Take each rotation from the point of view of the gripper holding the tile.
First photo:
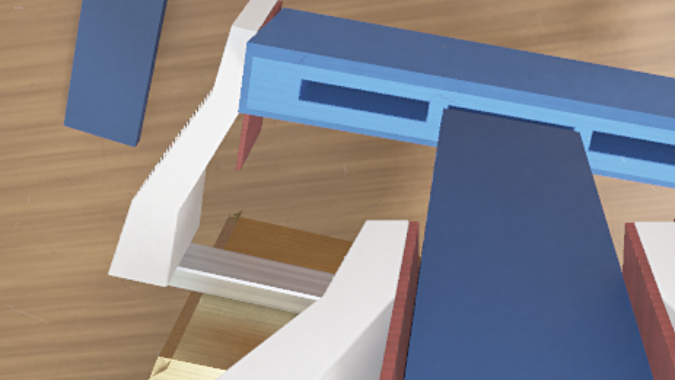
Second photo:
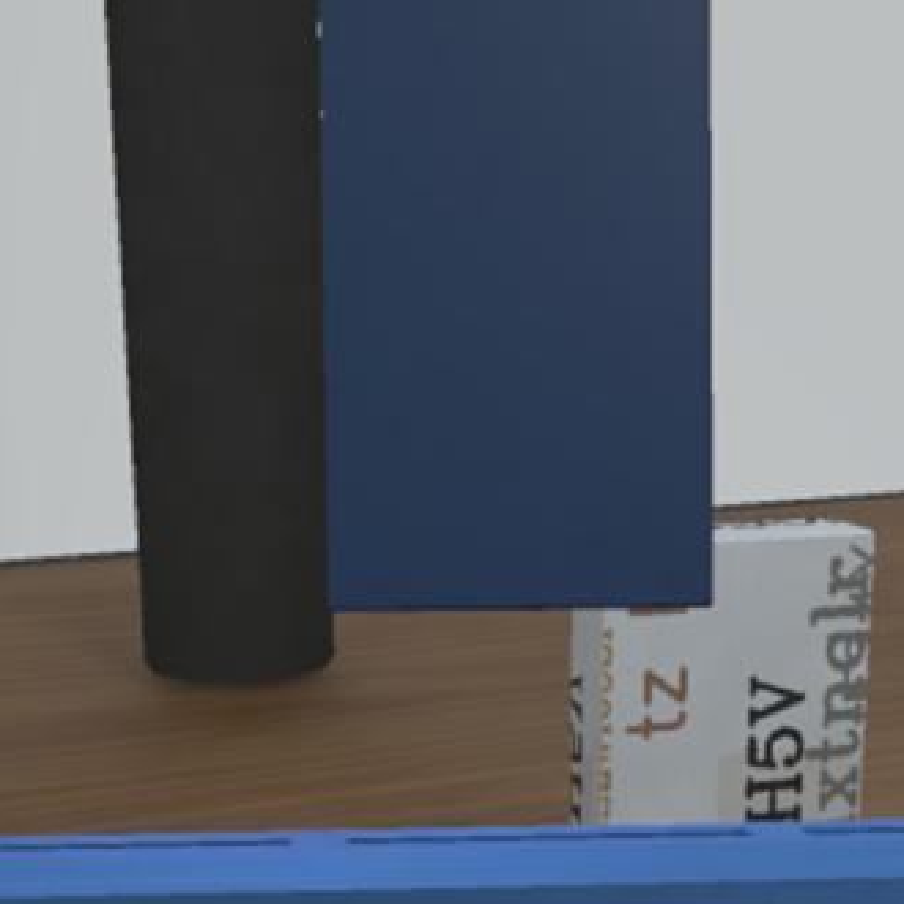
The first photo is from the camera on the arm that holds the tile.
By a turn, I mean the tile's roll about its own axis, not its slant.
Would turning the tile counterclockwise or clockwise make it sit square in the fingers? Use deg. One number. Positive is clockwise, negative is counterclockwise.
-10

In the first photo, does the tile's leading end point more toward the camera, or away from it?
Away

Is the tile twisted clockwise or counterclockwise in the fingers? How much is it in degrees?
Clockwise, 10°
